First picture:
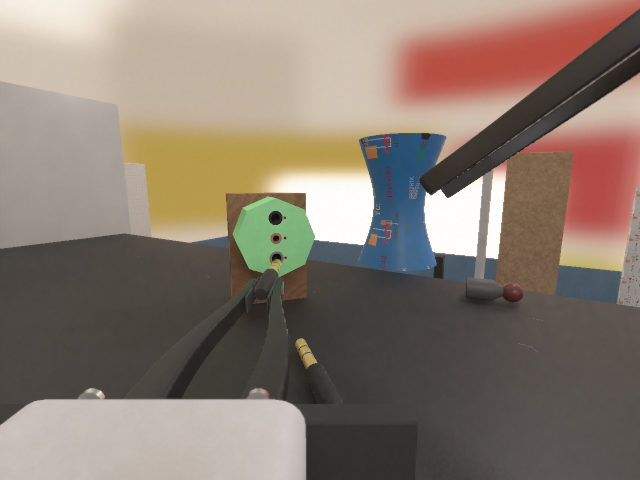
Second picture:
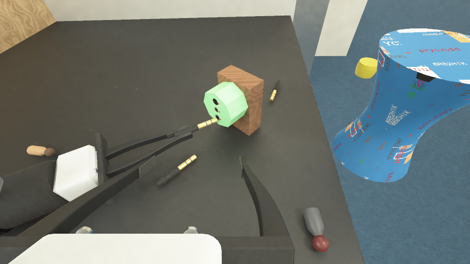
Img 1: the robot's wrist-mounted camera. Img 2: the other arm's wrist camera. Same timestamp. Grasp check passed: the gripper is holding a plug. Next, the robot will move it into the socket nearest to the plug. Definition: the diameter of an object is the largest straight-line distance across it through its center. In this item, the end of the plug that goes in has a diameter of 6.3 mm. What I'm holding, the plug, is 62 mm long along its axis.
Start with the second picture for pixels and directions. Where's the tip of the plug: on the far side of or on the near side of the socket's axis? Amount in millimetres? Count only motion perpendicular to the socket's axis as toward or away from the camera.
2 mm to the far side
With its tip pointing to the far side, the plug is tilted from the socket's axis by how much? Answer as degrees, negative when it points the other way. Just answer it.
-13
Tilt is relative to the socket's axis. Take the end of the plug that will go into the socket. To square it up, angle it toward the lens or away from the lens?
Away from the lens
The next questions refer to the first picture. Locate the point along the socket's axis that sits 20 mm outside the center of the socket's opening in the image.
(282,265)
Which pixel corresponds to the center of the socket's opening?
(276,258)
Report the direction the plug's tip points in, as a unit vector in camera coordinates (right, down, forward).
[0.00, -0.18, 0.98]
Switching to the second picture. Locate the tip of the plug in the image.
(217,119)
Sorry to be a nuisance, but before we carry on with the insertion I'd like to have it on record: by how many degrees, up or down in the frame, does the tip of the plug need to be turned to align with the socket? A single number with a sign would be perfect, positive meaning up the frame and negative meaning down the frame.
+14°
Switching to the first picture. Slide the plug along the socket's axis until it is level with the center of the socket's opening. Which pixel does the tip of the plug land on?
(277,262)
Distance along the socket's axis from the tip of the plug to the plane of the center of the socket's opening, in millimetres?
1 mm
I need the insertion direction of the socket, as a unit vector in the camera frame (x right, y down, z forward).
[-0.32, -0.16, 0.93]
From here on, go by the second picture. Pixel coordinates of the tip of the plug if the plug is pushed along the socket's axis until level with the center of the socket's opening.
(217,119)
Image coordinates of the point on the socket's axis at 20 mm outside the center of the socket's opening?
(206,125)
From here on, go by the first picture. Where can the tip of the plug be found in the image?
(277,263)
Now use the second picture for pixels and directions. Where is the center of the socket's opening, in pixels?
(217,117)
